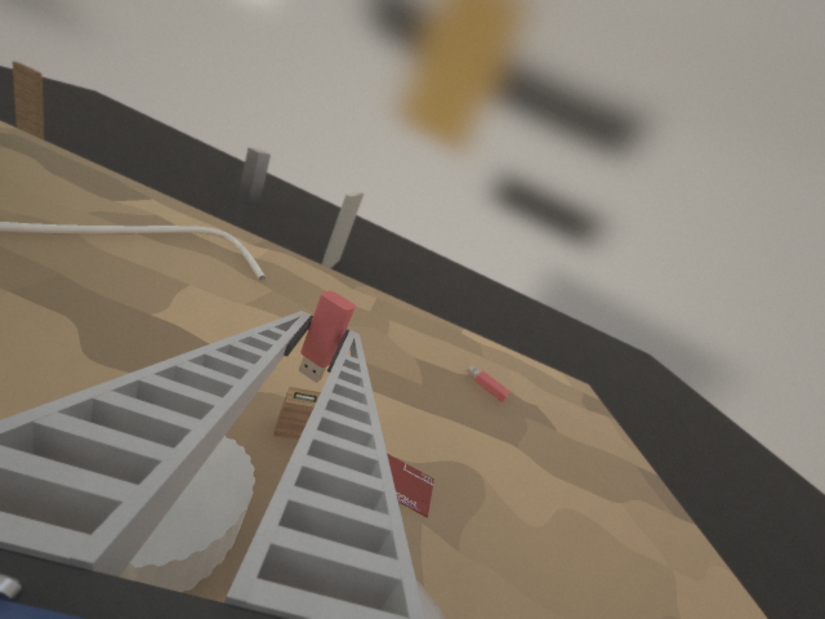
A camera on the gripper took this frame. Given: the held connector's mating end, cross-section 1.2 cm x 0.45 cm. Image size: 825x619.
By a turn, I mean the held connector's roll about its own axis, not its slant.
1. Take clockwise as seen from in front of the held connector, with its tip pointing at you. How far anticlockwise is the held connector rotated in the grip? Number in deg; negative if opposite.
20

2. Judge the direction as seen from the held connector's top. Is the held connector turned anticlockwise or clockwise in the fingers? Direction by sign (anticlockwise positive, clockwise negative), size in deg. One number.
-20

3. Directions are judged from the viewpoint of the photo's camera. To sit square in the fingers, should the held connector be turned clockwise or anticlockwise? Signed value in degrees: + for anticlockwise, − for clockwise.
20

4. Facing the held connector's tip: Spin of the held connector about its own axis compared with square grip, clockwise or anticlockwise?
Anticlockwise
